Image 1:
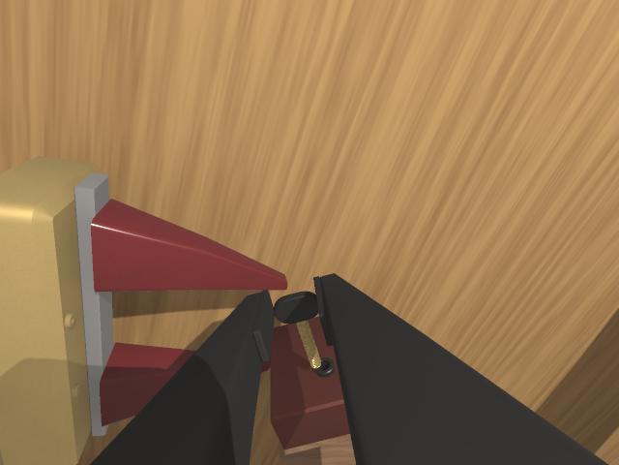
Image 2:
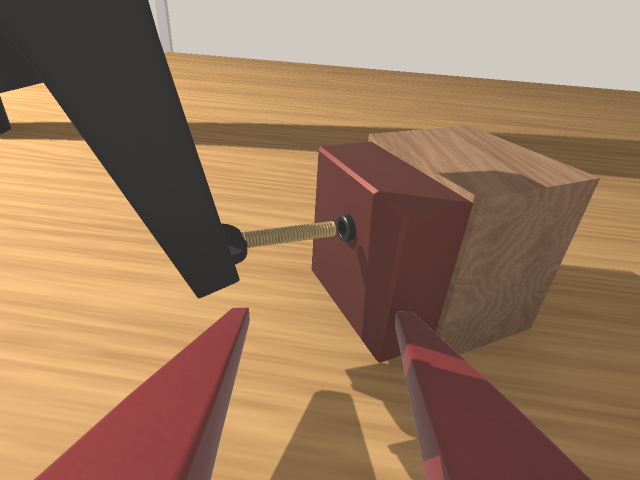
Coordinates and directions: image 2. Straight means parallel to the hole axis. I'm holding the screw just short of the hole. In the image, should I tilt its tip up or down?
Up
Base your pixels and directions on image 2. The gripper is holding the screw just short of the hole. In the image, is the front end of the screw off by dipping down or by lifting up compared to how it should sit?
down
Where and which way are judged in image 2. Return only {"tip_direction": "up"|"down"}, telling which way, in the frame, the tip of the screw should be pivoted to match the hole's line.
{"tip_direction": "up"}
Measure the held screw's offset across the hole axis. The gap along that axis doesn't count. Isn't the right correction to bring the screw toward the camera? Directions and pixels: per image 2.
No
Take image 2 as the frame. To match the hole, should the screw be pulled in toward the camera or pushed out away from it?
Pushed out
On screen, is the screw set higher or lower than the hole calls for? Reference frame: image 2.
higher
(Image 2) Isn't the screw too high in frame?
Yes
